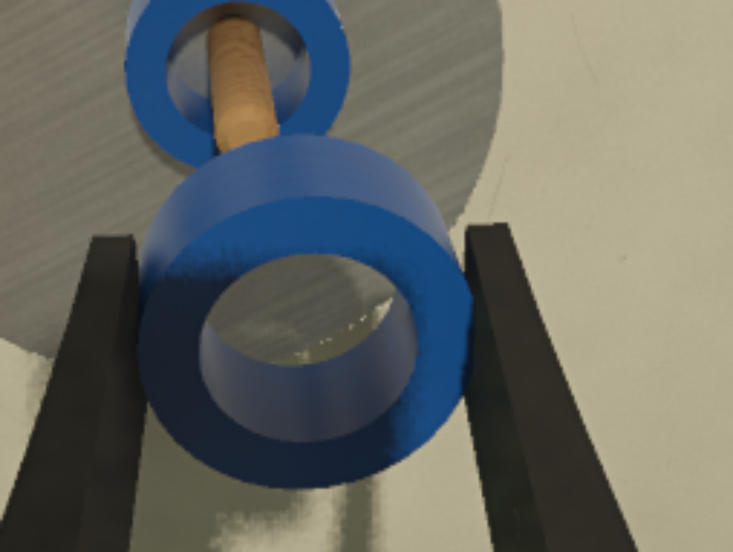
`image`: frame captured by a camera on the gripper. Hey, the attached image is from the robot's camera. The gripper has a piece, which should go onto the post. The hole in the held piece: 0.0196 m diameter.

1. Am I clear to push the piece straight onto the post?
Yes. It's lined up and straight, so slide it straight on.
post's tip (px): [247, 139]
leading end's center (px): [296, 279]
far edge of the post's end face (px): [250, 157]
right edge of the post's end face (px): [267, 136]
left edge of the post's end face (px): [228, 142]
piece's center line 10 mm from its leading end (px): [305, 331]
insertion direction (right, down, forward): [-0.08, -0.50, 0.87]
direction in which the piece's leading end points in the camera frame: [-0.08, -0.50, 0.86]
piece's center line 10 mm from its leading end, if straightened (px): [305, 331]
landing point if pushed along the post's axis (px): [265, 106]
